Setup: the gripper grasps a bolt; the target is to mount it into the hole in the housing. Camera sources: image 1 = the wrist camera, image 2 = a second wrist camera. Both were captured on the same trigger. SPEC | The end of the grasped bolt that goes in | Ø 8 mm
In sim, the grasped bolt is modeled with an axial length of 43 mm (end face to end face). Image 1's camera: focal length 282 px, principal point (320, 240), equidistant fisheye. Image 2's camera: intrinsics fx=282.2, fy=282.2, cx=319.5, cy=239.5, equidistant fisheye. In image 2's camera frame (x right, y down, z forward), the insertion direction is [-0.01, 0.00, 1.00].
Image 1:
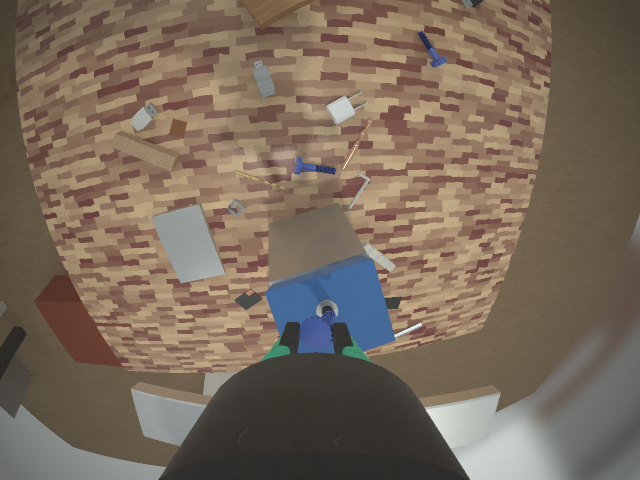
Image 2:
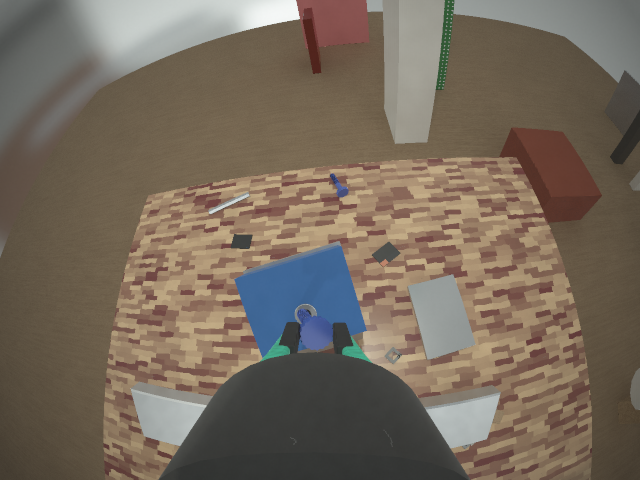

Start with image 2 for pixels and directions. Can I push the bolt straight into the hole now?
Not yet. Tilt the bolt's tail end 14° to the left, pivoting on its tip. Move the bolt 2 mm to the right and 1 mm away from the viewer. Then push it straight in.
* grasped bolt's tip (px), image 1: (330, 315)
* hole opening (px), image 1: (327, 311)
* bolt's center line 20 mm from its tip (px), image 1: (324, 323)
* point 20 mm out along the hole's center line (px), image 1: (328, 319)
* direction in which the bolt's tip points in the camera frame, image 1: [0.23, 0.01, 0.97]
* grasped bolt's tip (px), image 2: (302, 313)
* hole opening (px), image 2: (305, 314)
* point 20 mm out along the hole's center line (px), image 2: (304, 323)
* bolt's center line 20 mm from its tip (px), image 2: (308, 322)
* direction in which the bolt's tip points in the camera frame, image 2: [-0.25, -0.02, 0.97]
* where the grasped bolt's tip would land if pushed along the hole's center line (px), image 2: (302, 312)
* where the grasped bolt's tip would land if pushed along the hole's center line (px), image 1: (330, 313)

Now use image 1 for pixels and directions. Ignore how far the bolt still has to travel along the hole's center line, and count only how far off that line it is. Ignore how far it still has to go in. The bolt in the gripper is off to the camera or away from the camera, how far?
Away from the camera, 2 mm.

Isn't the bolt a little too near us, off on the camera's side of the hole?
No
